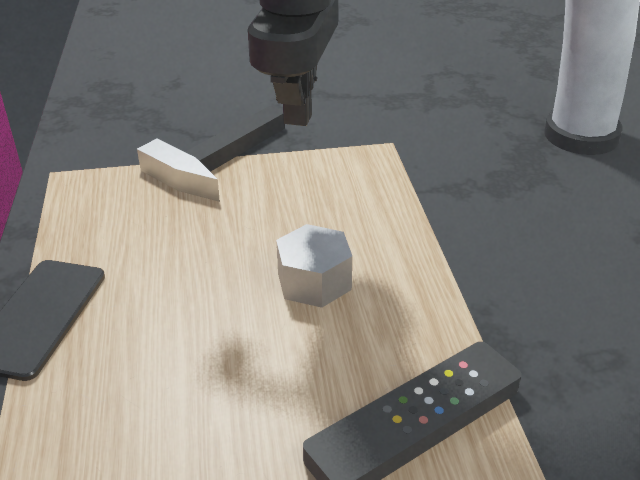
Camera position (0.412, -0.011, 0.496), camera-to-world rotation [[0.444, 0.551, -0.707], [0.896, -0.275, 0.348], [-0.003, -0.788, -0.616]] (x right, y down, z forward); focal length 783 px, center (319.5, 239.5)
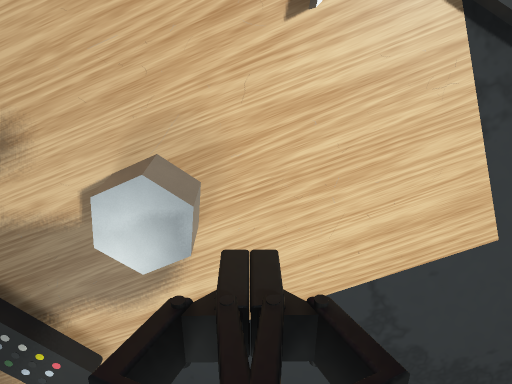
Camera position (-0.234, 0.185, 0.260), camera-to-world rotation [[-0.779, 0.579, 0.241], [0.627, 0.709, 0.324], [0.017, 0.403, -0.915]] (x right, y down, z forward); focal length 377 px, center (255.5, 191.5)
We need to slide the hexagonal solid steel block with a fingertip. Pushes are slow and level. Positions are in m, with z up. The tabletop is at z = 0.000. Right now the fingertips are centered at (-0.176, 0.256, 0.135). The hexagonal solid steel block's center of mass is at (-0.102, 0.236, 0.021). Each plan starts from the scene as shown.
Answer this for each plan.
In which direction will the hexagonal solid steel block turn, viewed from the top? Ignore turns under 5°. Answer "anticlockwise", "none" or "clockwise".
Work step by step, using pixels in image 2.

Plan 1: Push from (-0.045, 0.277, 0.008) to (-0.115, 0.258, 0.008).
Center of mass: (150, 213)
Path: (140, 281) to (188, 216)
Looking along the push, its line passes 0.025 m right of the center of mass.
Pushing on the right turns it counterclockwise.
Answer: anticlockwise

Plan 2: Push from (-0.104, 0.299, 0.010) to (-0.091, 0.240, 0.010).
Center of mass: (150, 213)
Path: (213, 261) to (147, 219)
Looking along the push, its line passes 0.012 m left of the center of mass.
Pushing on the left turns it clockwise.
Answer: clockwise
